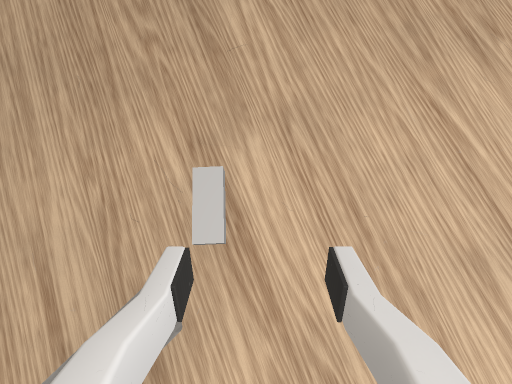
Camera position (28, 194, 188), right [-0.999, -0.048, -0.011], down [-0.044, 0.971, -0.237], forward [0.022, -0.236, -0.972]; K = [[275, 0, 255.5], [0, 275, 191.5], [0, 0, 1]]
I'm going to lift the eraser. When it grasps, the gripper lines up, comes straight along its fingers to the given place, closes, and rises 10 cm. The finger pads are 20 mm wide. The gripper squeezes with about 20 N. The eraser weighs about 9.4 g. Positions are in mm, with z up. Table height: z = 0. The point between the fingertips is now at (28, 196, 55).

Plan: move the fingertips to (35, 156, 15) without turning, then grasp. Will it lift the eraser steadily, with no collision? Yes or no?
No
